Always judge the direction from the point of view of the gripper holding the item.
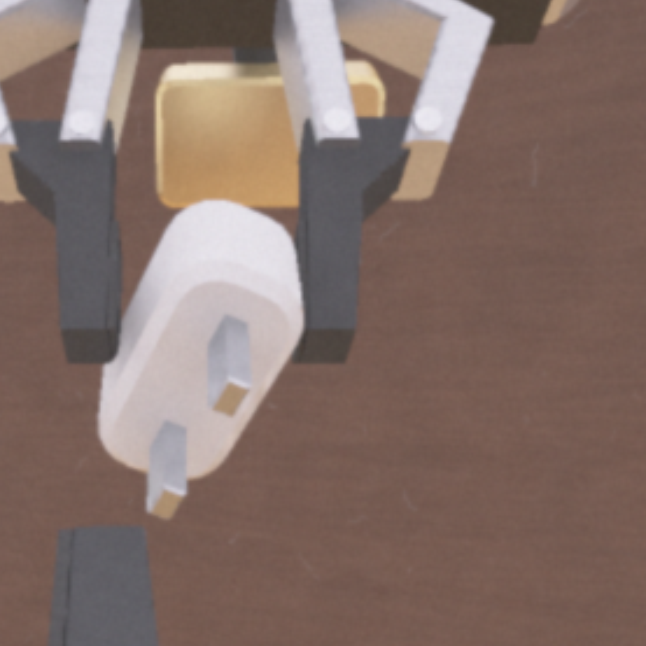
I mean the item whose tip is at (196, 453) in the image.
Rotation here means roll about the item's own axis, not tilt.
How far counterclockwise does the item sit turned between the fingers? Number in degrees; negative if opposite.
25
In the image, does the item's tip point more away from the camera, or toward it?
Toward
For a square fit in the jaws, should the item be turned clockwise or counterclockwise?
Clockwise
